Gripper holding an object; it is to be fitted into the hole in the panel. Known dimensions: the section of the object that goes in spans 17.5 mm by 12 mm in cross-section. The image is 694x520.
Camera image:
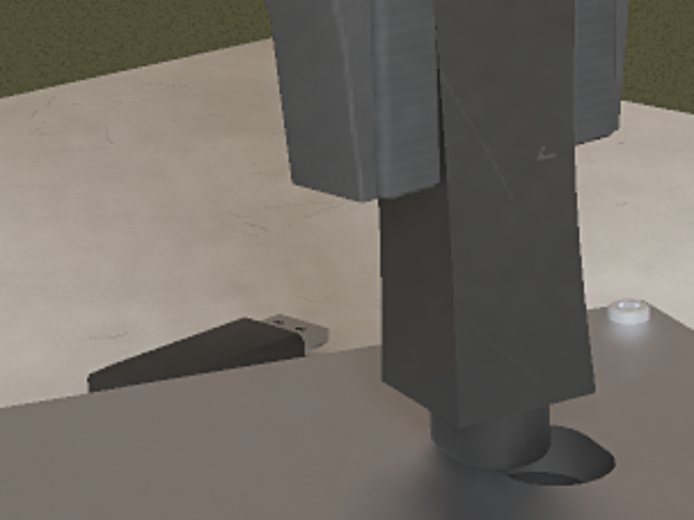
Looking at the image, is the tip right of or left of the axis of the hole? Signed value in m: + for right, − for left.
-0.0067
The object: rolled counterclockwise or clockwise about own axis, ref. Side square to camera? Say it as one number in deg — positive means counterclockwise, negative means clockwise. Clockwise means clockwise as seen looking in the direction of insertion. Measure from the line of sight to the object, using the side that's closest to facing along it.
29
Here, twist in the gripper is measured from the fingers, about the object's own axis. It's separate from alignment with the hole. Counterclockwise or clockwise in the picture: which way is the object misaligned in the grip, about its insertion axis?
clockwise
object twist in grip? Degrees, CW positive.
+17°
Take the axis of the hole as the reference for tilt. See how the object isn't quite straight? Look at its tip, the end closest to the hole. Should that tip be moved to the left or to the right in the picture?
Left
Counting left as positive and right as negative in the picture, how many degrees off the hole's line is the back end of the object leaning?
2°
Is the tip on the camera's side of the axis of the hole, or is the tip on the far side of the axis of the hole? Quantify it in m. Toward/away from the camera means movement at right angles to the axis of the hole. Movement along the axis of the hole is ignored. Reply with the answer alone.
0.0019 m to the far side
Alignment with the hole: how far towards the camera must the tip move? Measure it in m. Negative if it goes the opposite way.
0.0019
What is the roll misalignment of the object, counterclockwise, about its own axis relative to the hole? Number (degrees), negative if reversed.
4
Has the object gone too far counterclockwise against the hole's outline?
Yes
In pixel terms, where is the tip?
[490, 444]
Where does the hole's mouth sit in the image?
[545, 453]
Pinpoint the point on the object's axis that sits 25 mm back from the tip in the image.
[479, 248]
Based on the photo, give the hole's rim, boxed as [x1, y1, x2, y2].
[476, 423, 615, 486]
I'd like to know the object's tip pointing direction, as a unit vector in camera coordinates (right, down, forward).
[0.03, 0.92, 0.39]
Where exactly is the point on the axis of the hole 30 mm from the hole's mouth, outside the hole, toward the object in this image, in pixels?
[545, 216]
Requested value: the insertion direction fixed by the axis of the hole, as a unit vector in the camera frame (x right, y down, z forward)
[-0.01, 0.92, 0.40]
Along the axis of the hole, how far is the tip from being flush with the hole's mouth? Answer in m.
0.0005 m
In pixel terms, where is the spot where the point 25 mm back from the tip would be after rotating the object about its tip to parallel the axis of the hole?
[488, 248]
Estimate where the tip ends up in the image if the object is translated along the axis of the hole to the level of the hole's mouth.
[490, 448]
